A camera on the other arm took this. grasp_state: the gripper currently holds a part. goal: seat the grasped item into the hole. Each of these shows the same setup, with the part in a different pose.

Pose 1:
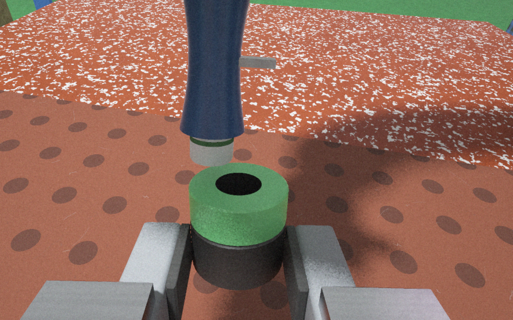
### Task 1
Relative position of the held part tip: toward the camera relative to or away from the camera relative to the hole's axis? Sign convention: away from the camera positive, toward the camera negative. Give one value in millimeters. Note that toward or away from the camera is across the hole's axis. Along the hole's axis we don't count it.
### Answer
5

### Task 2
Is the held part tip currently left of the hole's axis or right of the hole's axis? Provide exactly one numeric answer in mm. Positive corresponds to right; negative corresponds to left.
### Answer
-7
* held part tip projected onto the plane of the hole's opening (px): (211, 174)
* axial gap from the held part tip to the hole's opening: 5 mm

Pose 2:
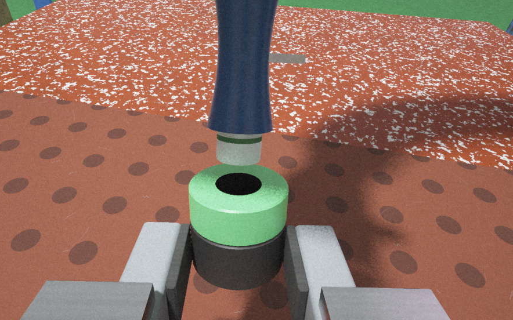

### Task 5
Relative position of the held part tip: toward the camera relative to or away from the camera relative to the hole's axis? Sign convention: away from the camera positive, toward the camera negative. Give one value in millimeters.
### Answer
2

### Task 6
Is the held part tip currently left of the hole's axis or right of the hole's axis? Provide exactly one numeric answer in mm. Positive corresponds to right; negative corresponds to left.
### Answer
0
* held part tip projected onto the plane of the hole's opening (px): (237, 179)
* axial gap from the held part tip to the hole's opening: 6 mm
